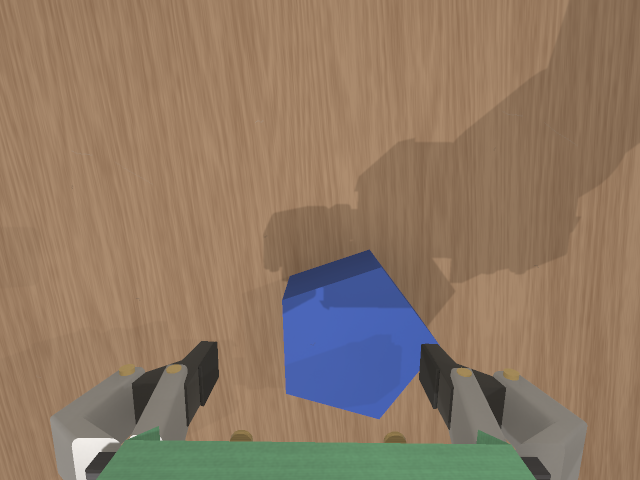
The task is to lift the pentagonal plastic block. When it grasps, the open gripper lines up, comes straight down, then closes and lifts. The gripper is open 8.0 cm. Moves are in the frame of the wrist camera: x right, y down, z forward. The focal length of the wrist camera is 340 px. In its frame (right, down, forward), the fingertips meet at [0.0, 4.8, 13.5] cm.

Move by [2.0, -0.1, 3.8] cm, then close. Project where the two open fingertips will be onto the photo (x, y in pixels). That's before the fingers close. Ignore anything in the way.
[280, 330] and [437, 332]

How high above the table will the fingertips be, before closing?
2.2 cm

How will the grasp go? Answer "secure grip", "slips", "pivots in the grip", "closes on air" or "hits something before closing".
secure grip

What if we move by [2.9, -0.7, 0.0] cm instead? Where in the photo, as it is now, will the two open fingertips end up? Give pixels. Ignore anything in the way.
[290, 341] and [492, 343]

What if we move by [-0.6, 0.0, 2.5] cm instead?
[222, 340] and [392, 342]

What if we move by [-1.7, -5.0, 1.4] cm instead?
[188, 232] and [371, 234]

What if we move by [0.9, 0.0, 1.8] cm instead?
[250, 344] and [428, 346]

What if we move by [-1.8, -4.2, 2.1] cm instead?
[193, 251] and [367, 253]

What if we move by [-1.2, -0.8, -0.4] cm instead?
[183, 342] and [391, 344]

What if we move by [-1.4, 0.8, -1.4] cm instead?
[168, 394] and [393, 396]

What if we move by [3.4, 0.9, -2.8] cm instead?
[300, 417] and [554, 420]
